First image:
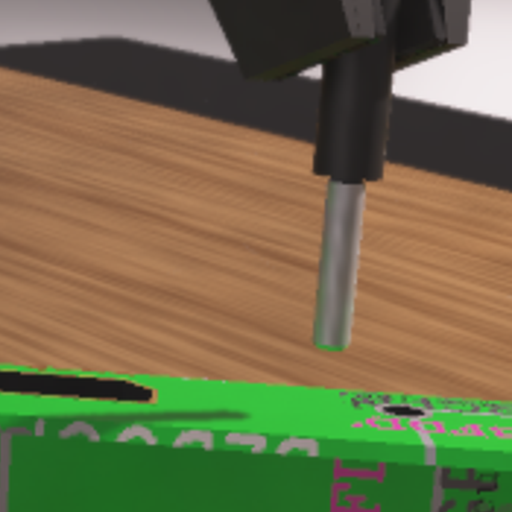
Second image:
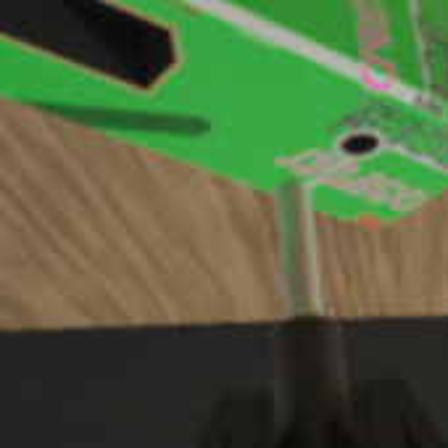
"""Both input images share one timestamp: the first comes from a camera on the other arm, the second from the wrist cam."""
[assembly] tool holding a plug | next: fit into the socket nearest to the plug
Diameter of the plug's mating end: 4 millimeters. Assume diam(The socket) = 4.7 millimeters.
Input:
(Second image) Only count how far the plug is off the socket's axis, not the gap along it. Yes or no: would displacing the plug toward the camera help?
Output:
No

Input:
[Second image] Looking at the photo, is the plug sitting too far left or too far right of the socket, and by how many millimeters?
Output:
Too far left, 8.5 mm
